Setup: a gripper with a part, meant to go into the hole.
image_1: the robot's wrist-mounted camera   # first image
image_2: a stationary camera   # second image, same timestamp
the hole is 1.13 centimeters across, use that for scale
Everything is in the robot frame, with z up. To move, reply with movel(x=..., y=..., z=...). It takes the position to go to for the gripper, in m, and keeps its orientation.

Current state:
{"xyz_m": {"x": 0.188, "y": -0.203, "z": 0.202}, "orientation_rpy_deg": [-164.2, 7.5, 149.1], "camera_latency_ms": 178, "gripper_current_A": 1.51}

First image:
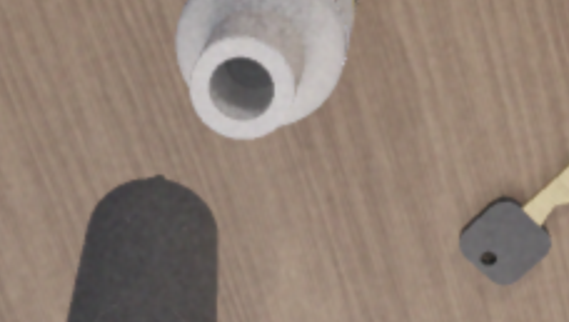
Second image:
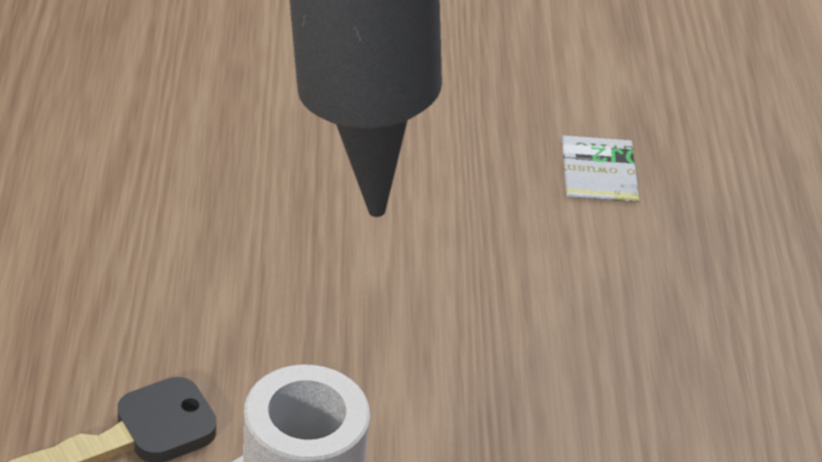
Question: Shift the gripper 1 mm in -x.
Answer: movel(x=0.187, y=-0.203, z=0.202)
